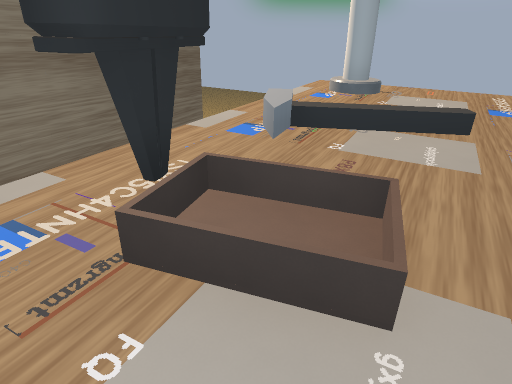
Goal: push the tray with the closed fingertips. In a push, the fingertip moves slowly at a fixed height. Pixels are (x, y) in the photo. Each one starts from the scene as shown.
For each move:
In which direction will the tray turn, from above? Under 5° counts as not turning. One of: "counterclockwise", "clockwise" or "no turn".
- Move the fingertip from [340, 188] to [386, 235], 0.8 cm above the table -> clockwise
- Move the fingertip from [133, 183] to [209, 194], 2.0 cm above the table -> no turn
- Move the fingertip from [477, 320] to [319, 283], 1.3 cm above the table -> clockwise
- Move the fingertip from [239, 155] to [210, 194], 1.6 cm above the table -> counterclockwise
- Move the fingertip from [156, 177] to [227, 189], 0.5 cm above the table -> clockwise
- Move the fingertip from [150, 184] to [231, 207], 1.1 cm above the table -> no turn
